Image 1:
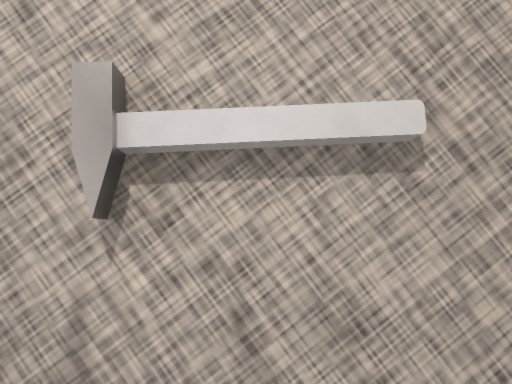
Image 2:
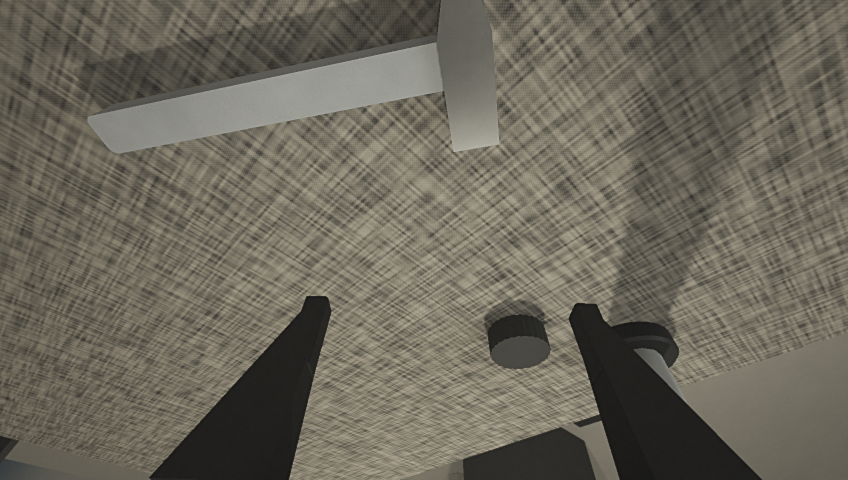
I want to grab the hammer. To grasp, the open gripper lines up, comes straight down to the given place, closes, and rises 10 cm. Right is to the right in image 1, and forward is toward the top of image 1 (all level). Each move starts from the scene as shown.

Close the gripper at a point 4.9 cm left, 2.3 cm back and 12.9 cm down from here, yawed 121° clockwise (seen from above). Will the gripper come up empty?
Yes.

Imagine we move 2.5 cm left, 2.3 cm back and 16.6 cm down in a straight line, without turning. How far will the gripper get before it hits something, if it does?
About 14.7 cm

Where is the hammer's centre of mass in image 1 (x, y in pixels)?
[120, 128]

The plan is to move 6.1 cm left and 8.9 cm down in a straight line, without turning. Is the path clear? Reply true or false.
true
